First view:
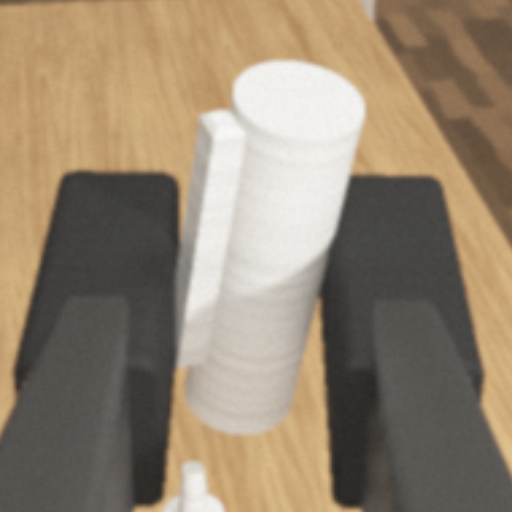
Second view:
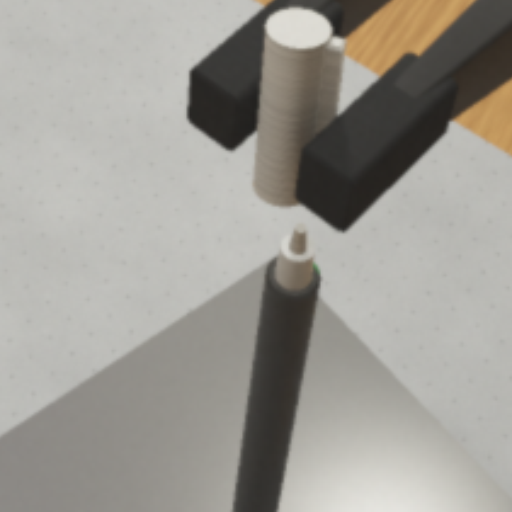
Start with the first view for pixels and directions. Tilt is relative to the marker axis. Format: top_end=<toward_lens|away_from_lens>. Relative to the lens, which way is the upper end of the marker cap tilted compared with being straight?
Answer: top_end=toward_lens
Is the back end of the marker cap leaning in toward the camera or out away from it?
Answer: toward
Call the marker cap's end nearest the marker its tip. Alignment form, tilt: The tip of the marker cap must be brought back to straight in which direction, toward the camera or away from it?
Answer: The tip must be brought back 9.2° toward the camera.
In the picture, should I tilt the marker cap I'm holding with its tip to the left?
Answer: No
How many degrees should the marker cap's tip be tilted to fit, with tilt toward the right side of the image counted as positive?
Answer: 7.6°
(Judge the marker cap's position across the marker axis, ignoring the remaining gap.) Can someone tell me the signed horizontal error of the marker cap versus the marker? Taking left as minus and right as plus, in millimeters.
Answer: +4 mm
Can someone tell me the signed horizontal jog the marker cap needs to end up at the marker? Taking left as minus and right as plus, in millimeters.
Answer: -4 mm
